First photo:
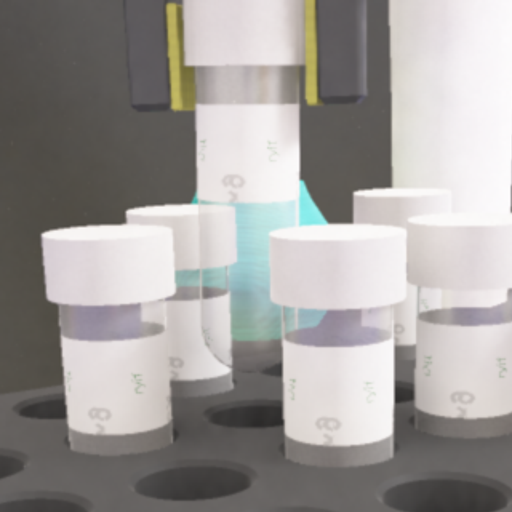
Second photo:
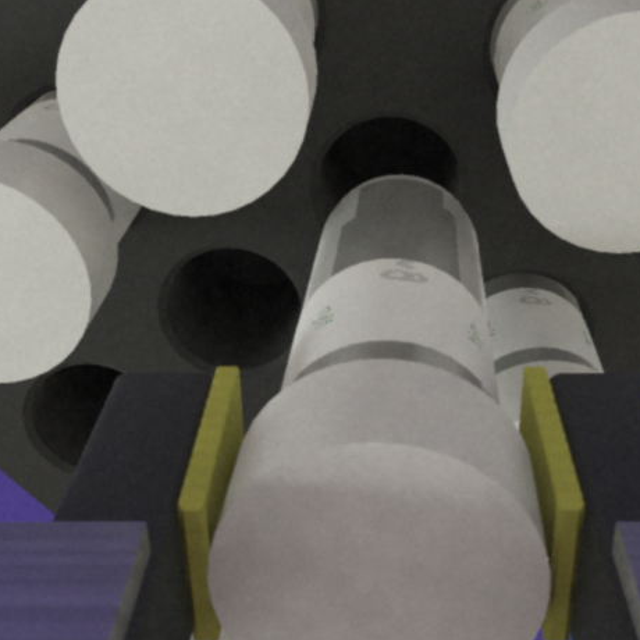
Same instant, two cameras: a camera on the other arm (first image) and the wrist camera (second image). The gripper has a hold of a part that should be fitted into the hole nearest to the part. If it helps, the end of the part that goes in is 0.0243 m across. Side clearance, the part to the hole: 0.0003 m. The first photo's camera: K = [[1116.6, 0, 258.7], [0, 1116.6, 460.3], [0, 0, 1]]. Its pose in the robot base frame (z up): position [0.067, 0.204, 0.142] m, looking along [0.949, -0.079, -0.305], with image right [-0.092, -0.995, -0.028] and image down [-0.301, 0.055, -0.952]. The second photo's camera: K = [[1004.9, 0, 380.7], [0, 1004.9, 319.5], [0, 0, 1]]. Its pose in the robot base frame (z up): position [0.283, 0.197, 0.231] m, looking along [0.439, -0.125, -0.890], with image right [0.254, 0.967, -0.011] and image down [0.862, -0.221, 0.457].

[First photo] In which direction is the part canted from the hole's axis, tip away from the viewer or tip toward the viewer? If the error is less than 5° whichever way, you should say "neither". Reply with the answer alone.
neither
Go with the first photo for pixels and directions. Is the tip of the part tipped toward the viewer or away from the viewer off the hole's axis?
Away
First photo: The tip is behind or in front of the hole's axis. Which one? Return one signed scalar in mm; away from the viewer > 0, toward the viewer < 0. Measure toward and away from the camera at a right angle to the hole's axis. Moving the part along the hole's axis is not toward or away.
2.9
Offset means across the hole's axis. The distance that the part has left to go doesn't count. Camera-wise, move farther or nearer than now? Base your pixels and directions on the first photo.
Nearer
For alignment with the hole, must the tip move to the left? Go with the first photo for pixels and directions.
No
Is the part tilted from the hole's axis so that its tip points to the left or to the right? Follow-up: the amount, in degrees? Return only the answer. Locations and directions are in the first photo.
1.3° left
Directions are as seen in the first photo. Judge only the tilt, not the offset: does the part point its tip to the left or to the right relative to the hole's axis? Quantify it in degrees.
1.3° left
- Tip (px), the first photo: [249, 370]
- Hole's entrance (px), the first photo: [256, 413]
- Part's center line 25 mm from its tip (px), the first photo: [248, 271]
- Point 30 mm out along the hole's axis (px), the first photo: [252, 295]
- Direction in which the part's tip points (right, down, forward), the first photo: [0.00, 0.94, 0.33]
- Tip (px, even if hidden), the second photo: [400, 227]
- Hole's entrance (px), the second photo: [389, 190]
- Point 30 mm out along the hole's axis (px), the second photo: [389, 260]
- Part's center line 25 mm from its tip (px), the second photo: [396, 290]
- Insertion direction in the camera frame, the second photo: [0.01, -0.46, 0.89]
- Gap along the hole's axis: 10.6 mm
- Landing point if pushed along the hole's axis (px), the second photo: [400, 204]
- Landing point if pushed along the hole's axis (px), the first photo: [250, 410]
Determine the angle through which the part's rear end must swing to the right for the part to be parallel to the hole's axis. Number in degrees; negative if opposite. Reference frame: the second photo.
1.6
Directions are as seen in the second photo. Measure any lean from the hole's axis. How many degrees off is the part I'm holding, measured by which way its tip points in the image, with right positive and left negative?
1.6°
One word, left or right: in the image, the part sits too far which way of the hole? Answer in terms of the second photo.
right
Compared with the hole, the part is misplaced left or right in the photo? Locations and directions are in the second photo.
Right
